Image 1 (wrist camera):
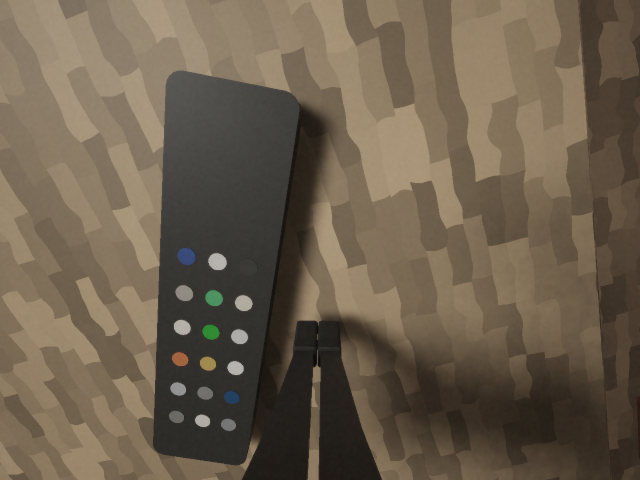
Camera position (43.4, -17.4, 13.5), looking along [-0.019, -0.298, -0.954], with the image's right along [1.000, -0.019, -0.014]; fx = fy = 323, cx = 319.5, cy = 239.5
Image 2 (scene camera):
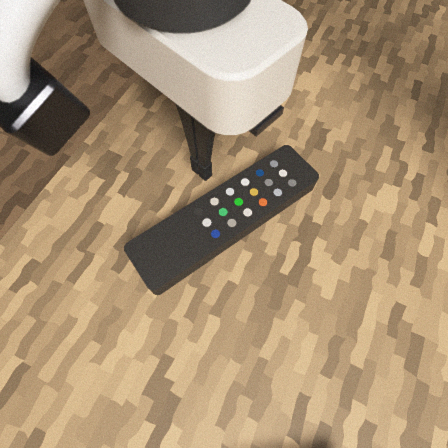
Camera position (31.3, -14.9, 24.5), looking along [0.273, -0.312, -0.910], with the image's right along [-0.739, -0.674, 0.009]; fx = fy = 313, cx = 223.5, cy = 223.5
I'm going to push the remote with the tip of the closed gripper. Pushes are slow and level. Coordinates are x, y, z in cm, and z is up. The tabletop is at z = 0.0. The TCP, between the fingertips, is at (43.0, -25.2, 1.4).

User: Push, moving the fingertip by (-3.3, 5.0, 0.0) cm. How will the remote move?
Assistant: It slides, and turns counterclockwise by about 20° (seen from above).

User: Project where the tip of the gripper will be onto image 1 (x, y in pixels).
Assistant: (230, 216)
